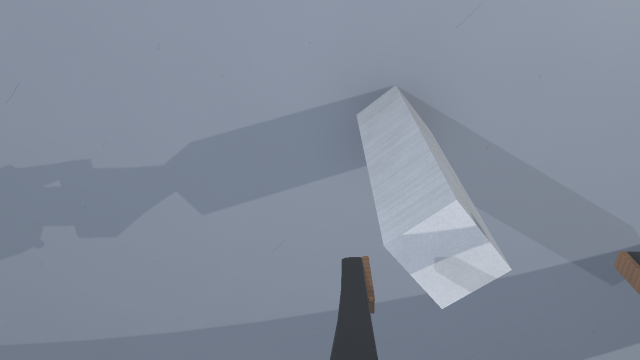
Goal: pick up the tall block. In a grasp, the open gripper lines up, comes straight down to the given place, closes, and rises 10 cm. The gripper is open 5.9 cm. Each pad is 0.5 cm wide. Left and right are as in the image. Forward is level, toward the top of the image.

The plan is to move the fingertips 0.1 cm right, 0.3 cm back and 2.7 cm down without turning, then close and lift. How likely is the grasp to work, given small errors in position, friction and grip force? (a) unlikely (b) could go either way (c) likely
a

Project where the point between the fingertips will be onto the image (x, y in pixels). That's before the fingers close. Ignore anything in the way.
(461, 211)

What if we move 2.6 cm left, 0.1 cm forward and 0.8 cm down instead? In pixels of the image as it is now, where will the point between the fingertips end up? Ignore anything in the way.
(378, 237)

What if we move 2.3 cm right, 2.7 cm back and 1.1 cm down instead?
(543, 311)

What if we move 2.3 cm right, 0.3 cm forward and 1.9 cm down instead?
(554, 209)

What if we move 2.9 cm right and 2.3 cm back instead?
(585, 330)

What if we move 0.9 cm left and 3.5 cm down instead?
(422, 189)

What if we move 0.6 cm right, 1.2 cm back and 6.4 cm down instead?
(444, 182)

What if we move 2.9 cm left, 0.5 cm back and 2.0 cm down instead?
(364, 231)
